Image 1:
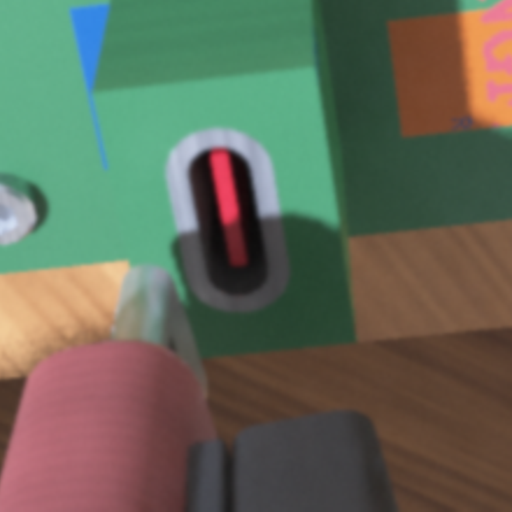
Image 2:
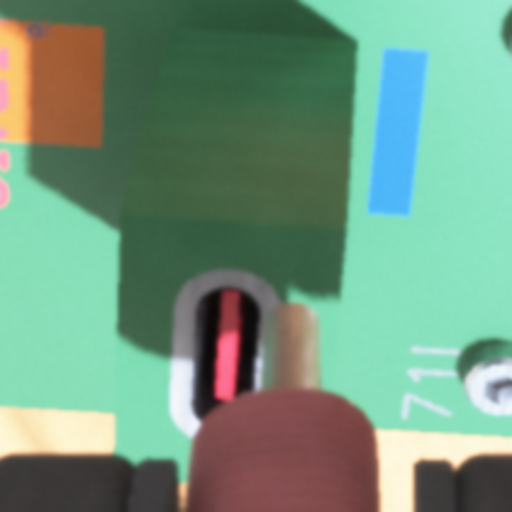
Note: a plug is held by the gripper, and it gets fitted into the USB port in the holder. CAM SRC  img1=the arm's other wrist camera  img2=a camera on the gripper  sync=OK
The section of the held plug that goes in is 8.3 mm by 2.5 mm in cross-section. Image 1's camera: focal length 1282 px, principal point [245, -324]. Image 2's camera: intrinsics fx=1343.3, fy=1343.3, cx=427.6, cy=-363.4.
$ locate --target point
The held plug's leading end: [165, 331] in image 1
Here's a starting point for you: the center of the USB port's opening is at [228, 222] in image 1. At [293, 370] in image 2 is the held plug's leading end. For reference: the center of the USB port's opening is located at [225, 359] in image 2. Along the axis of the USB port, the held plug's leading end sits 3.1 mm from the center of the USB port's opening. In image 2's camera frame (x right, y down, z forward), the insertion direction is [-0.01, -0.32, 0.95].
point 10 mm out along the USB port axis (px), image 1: [222, 401]
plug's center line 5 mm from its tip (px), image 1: [151, 425]
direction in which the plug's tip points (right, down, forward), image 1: [0.07, -0.32, 0.94]
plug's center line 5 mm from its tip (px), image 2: [290, 471]
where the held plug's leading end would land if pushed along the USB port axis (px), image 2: [298, 314]
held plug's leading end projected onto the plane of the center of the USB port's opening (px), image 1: [170, 279]
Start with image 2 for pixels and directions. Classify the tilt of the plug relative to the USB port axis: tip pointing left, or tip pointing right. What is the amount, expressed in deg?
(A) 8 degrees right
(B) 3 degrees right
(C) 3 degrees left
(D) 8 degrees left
C
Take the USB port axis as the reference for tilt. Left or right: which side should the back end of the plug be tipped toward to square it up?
Left
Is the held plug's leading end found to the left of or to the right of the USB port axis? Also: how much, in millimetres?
3.2 mm right
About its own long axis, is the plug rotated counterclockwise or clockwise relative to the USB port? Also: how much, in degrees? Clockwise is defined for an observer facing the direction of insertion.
6 degrees counterclockwise
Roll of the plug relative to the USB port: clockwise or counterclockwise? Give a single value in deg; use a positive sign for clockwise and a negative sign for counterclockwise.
-6
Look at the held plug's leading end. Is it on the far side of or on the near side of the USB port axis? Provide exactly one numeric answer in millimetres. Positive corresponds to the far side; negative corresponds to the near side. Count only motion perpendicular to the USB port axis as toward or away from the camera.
-3.1
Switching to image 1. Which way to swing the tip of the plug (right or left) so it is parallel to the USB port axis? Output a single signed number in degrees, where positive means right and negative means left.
-3
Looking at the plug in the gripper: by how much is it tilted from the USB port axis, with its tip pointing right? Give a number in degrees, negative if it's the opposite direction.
3
